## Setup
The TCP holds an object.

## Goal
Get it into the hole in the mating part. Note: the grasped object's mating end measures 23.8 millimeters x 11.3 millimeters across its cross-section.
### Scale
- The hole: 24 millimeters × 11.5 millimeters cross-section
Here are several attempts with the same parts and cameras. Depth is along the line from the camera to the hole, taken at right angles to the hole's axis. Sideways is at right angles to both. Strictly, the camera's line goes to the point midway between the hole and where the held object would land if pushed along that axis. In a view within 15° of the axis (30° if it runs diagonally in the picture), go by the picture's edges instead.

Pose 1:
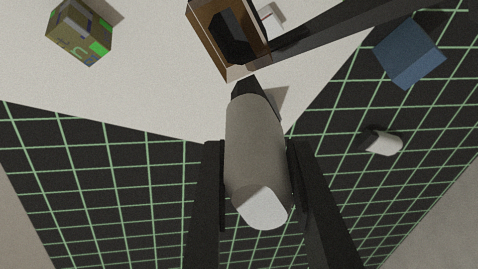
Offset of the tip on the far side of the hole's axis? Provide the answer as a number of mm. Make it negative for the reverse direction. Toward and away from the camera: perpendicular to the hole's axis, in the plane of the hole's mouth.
17.5
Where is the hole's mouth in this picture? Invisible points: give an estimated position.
(231, 39)

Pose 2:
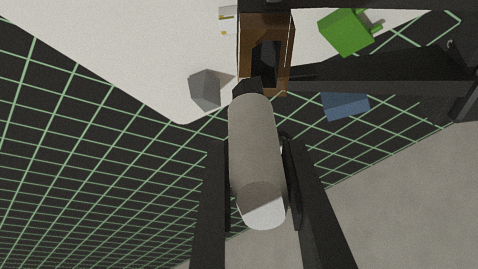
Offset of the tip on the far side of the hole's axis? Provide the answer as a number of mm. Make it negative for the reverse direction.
1.0
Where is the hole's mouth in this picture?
(265, 65)

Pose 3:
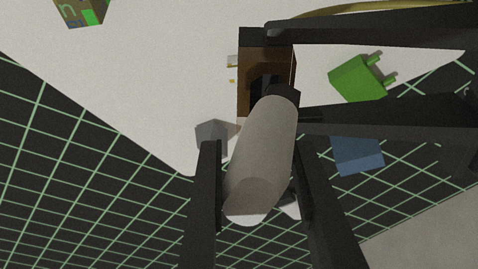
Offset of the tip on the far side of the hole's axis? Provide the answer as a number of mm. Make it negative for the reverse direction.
0.7
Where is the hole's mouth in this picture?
(264, 101)

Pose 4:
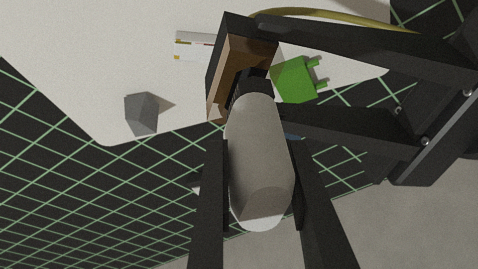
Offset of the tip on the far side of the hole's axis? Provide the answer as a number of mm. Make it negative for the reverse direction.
0.0
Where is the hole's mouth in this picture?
(244, 93)

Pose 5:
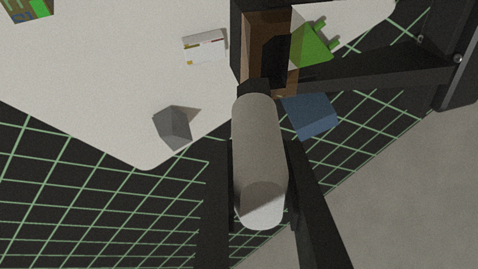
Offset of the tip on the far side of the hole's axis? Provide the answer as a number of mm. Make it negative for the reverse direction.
1.9
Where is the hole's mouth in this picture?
(275, 63)

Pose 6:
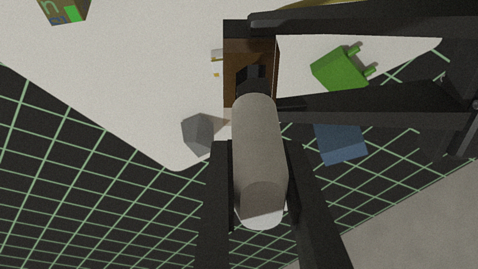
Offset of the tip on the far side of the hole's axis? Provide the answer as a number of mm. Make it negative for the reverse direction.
0.0
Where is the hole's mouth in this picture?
(250, 91)

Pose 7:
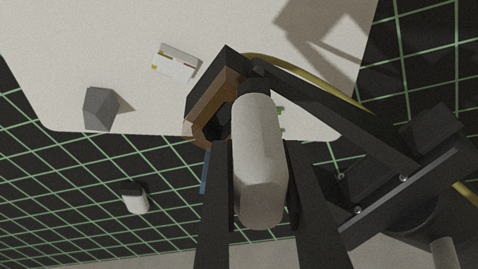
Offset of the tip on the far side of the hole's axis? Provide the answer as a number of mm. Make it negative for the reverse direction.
-13.6
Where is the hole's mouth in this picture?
(223, 122)

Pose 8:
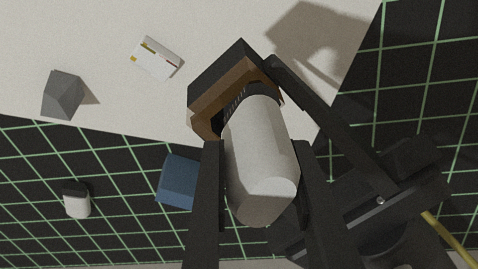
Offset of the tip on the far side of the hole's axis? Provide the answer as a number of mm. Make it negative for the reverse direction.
-4.3
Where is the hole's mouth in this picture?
(235, 114)
